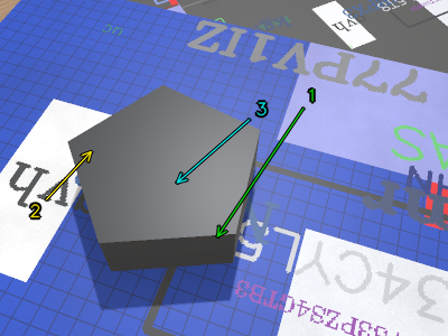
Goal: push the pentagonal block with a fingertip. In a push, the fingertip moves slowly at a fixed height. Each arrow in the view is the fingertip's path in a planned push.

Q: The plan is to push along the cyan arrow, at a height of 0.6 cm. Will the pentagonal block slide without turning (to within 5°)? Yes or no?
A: Yes
